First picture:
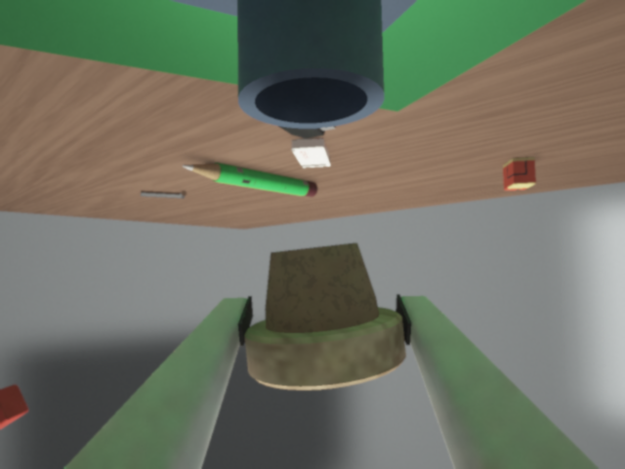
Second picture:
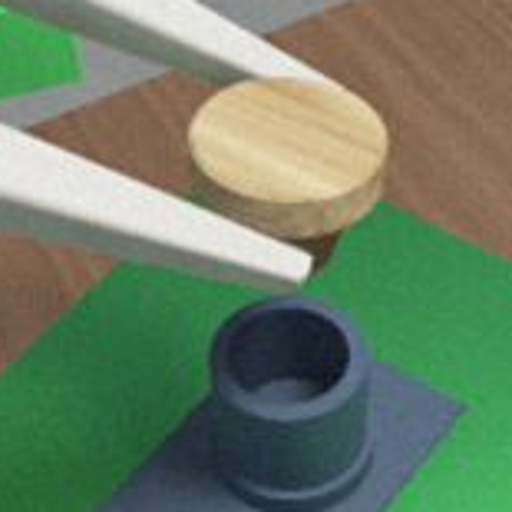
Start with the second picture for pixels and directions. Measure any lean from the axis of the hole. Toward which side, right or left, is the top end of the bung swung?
right
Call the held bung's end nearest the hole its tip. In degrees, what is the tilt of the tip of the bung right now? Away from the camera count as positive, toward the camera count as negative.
-4.5°
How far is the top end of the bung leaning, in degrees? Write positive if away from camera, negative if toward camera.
+4.5°
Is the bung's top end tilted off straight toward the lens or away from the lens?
Away from the lens, 4.5 degrees.
